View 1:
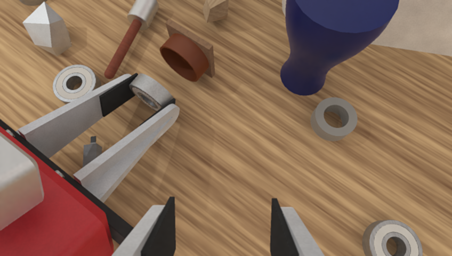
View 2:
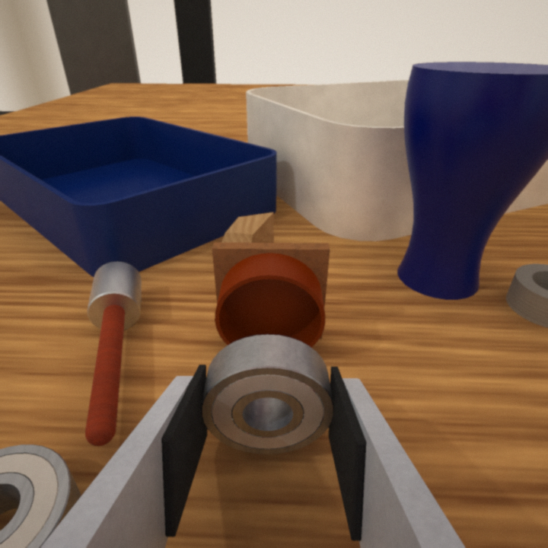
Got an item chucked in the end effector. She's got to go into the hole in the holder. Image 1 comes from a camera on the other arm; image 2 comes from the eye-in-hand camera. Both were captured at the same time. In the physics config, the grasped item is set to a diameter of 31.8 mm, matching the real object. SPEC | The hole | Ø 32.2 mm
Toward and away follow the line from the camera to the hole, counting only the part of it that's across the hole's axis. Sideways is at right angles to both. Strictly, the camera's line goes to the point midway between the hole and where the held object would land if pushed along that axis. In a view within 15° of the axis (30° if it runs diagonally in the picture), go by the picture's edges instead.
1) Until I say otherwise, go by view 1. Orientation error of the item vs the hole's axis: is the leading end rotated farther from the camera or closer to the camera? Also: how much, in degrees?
1° farther

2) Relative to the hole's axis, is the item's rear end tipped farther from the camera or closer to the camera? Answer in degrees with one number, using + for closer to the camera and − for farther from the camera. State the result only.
1
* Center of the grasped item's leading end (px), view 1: [157, 89]
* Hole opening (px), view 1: [178, 64]
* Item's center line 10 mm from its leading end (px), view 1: [148, 100]
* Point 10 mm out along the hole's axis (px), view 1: [170, 74]
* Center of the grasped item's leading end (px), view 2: [267, 381]
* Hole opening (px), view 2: [270, 321]
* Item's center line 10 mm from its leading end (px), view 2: [267, 413]
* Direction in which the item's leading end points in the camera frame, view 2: [-0.01, -0.52, 0.85]
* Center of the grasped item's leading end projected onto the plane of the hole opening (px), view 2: [269, 321]
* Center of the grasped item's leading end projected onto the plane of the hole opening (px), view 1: [178, 64]

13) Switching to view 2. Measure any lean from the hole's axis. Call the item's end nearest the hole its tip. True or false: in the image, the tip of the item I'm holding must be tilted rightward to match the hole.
True

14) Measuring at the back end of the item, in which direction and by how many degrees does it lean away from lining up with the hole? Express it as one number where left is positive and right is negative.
-2°
